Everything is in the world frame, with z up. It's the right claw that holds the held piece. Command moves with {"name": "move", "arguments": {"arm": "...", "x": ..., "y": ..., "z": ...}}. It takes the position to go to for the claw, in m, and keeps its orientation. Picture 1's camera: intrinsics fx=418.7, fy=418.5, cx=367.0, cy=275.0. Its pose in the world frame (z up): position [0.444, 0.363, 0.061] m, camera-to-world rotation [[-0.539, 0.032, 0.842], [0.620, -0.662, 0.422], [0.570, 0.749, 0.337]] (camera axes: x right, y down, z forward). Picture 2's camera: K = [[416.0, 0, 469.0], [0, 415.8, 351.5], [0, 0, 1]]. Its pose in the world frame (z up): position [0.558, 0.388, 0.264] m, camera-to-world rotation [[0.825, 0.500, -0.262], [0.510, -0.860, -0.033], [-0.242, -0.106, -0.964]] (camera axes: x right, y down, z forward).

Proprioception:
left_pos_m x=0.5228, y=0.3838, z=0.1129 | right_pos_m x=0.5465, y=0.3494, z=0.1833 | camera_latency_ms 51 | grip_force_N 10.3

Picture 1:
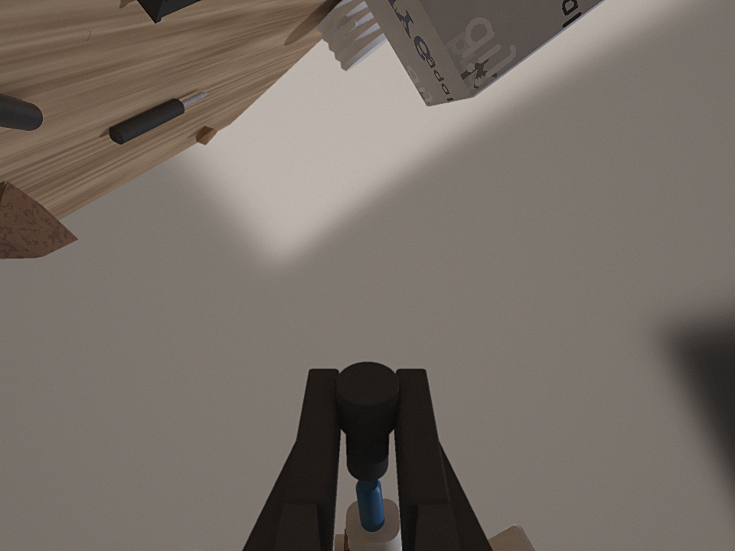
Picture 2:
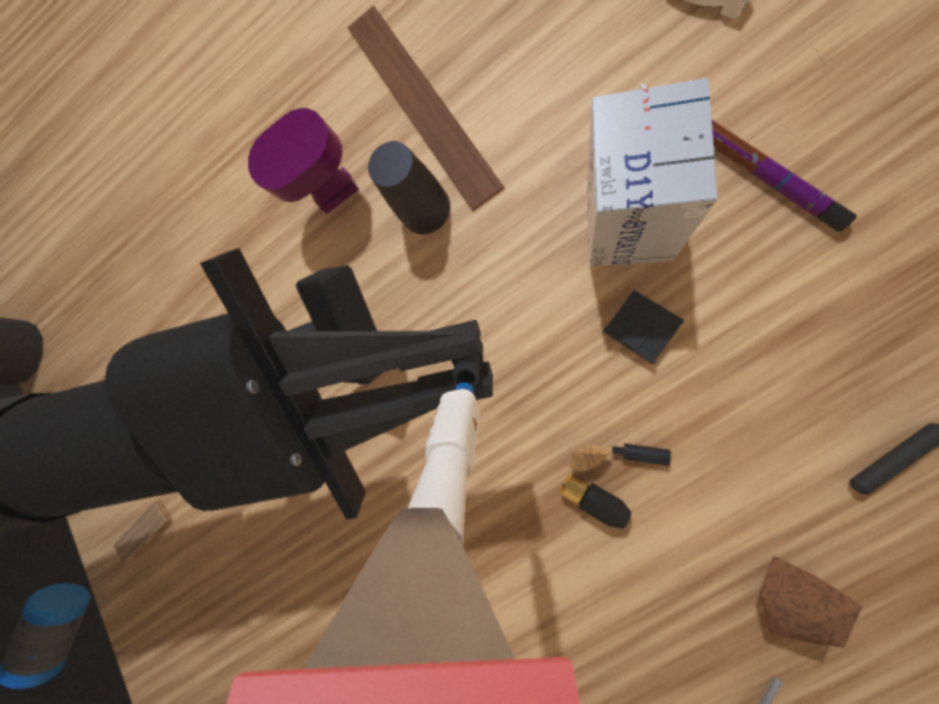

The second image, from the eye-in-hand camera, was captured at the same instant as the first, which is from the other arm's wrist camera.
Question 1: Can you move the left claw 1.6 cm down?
{"name": "move", "arguments": {"arm": "left", "x": 0.5228, "y": 0.3838, "z": 0.0969}}
